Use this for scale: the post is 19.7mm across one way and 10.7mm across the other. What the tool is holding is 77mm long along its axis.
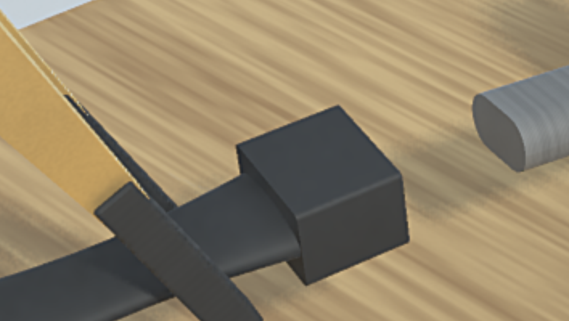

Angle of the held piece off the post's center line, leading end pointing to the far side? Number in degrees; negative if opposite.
-3
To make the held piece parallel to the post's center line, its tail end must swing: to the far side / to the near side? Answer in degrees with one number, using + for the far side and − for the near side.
-3
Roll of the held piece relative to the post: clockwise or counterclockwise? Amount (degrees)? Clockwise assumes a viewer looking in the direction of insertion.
clockwise, 5 degrees
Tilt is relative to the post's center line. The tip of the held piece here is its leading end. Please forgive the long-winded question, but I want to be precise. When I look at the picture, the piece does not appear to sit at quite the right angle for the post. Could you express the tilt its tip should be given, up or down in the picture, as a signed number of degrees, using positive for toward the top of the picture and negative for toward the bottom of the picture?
-4°
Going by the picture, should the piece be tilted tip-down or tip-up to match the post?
tip-down
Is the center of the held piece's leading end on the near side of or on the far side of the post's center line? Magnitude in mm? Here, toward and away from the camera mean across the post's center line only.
near side, 2.2 mm
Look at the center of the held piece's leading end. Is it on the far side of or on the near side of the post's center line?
near side
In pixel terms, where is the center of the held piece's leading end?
[374, 172]
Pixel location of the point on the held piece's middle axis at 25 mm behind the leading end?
[241, 226]
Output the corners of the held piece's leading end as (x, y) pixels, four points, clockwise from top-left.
[337, 101], [402, 173], [411, 244], [346, 171]
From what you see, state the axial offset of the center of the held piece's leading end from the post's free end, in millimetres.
25.6 mm
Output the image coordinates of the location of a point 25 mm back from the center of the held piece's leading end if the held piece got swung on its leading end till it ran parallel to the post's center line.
[240, 215]
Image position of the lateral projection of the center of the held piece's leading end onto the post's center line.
[370, 174]
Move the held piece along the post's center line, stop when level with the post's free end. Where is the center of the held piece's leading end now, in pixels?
[502, 130]
